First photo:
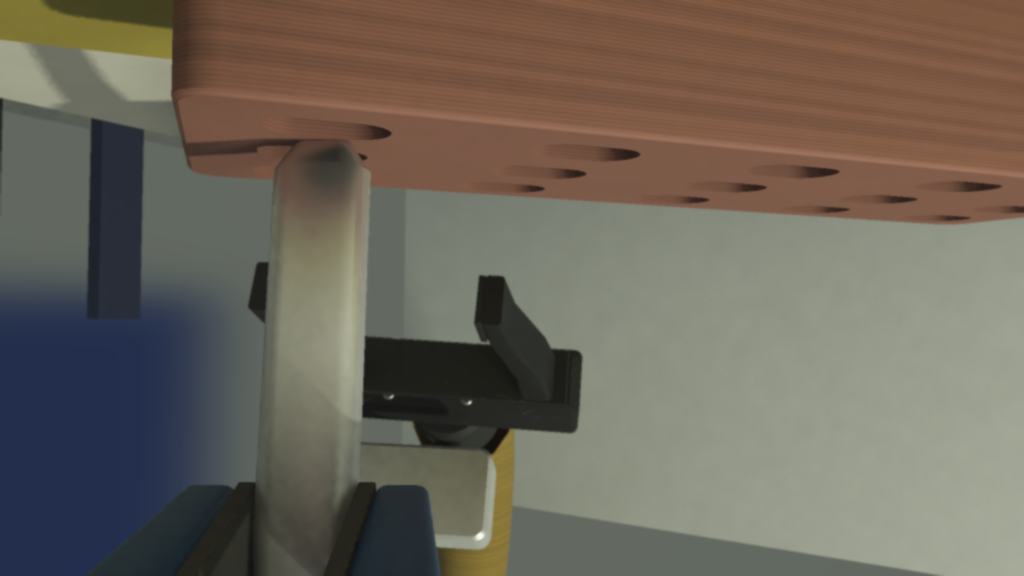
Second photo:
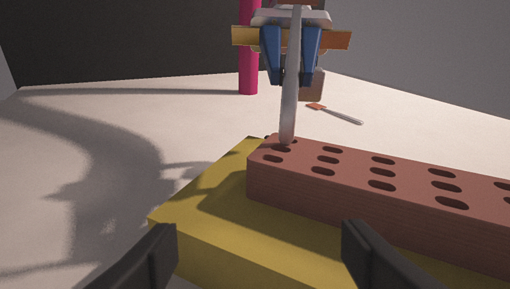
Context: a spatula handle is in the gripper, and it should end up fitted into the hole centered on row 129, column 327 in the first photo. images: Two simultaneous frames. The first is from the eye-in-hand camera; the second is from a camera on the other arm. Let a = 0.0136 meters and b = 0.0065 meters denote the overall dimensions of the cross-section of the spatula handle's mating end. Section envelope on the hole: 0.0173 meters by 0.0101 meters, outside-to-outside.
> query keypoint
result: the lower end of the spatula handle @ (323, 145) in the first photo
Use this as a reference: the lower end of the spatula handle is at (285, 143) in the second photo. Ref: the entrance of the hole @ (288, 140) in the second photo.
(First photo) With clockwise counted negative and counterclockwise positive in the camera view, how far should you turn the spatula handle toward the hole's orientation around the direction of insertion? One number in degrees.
-21°

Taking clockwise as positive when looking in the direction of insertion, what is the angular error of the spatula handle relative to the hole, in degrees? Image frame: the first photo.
-21°

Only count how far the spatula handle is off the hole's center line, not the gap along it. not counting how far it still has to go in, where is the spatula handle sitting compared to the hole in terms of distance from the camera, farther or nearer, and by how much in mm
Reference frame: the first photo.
farther, 8 mm

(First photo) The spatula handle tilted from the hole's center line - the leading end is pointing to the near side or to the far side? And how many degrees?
9 degrees to the far side

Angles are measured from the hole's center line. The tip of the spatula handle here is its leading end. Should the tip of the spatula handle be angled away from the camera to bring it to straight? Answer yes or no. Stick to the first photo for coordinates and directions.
no

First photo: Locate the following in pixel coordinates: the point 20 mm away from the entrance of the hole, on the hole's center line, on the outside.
(324, 278)

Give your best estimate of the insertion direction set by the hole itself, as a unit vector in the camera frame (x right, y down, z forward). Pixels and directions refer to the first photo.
[0.01, -1.00, 0.02]

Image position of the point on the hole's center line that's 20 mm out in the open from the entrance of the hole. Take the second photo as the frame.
(289, 118)

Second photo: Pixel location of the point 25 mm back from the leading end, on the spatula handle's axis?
(288, 114)

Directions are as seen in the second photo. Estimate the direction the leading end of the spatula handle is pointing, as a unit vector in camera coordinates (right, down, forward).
[-0.05, 0.96, 0.29]

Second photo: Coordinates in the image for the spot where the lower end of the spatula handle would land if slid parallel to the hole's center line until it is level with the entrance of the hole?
(285, 144)

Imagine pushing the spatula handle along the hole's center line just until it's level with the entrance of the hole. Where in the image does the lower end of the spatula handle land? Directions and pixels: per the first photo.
(324, 142)
